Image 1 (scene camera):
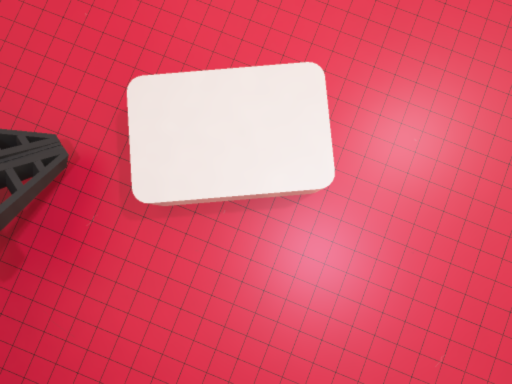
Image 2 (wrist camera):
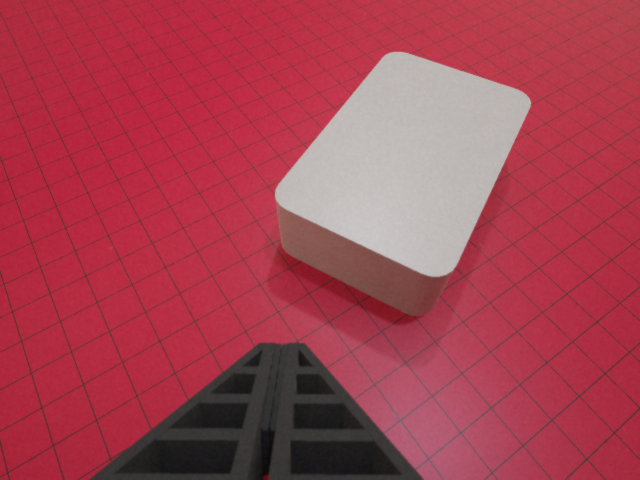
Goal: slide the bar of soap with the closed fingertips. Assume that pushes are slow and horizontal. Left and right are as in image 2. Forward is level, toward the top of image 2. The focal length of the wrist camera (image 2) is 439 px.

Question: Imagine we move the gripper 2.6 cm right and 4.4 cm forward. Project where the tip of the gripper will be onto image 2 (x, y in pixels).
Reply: (367, 231)

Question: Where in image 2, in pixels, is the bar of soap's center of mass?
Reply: (406, 169)

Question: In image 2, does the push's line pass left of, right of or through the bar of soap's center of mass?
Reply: Through it

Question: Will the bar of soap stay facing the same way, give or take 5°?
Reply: Yes

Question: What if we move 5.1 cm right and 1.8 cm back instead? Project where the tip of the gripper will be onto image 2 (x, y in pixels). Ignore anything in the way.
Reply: (481, 432)

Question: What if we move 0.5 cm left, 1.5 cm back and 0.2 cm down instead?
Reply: (260, 423)
